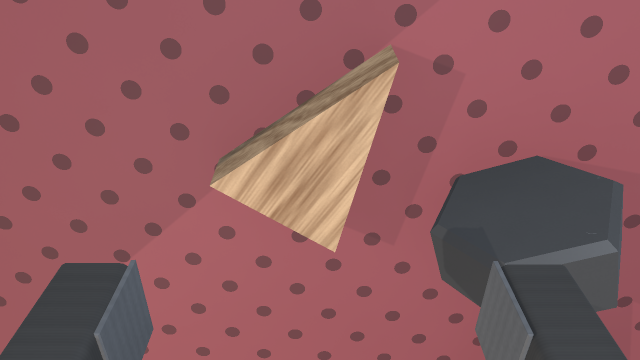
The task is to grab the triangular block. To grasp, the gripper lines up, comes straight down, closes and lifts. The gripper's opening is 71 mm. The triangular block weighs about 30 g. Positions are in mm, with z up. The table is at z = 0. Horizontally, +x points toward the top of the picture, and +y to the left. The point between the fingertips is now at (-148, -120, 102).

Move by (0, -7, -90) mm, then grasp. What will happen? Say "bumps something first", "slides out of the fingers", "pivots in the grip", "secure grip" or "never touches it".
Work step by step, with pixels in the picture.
Open fingertips: (239, 118) and (429, 119)
Their height above the table: 12 mm
Way in: clear.
The fingers overlap it by 9 mm from their tips.
Width at the pads: 42 mm
Once gripped, the pads press on it about 20° from head-on.
Weight: about 30 g
Center of mass: (311, 160), 19 mm horizontally from the middle of where it's gripped
The pads can hold that.
Answer: secure grip

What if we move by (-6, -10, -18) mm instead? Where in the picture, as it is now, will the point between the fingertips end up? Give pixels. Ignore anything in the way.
(354, 261)

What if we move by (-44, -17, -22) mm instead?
(371, 346)
